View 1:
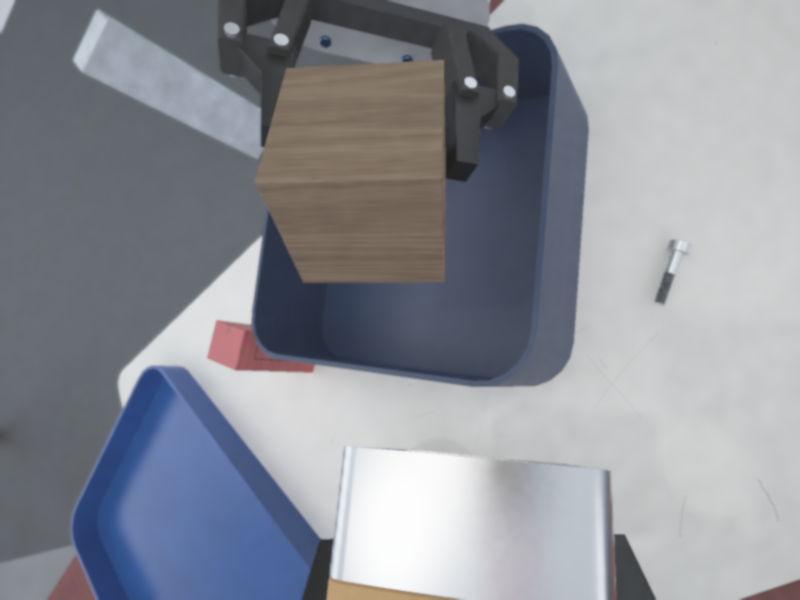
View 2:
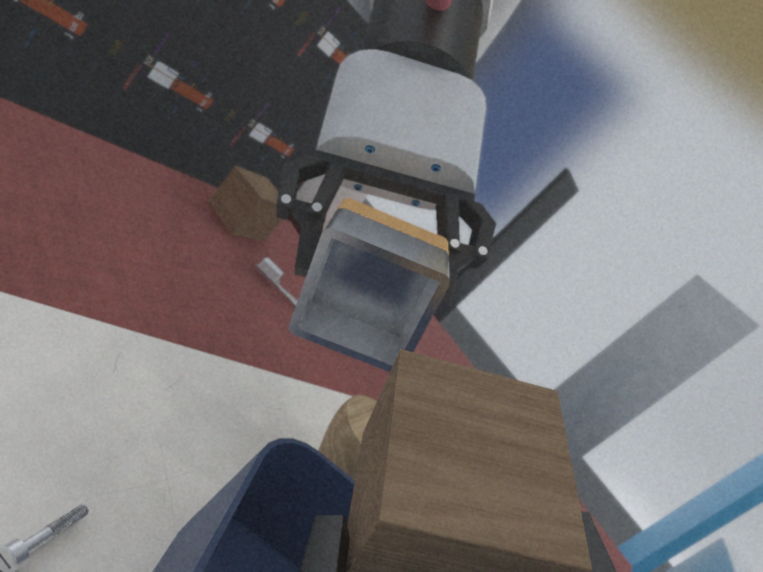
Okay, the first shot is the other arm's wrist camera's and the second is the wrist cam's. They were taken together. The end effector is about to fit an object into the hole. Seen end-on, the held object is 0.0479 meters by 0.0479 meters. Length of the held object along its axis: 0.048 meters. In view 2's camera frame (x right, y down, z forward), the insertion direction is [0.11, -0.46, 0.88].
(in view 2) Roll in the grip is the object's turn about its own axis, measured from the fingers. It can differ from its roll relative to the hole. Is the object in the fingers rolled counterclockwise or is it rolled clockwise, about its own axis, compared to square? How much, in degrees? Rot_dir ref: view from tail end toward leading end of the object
clockwise, 21°
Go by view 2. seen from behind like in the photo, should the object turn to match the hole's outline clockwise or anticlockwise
clockwise
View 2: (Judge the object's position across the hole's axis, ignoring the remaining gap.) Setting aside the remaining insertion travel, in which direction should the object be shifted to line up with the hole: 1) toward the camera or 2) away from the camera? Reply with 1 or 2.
1
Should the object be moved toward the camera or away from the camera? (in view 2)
toward the camera
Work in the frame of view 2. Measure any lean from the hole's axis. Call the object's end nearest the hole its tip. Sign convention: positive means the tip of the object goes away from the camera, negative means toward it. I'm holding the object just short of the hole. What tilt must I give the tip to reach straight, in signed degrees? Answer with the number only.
14
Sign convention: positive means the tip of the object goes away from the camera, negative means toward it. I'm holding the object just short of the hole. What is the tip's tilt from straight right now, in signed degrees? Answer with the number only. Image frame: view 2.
-14
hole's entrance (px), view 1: [476, 456]
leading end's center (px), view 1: [361, 238]
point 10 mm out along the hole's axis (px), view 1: [478, 417]
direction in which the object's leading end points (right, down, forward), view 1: [-0.05, 0.86, -0.51]
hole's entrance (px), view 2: [365, 306]
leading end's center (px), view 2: [451, 412]
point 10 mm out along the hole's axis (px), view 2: [362, 318]
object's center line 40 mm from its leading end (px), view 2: [449, 545]
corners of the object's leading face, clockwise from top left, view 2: [400, 348], [557, 389], [491, 463], [363, 431]
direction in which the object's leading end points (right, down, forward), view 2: [0.12, -0.66, 0.74]
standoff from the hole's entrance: 58.0 mm
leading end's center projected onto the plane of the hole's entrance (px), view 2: [448, 319]
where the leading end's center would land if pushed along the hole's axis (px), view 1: [338, 444]
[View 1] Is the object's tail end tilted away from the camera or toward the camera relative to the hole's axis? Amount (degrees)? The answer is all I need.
away, 14°
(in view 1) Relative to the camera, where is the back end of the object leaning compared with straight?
Away from the camera
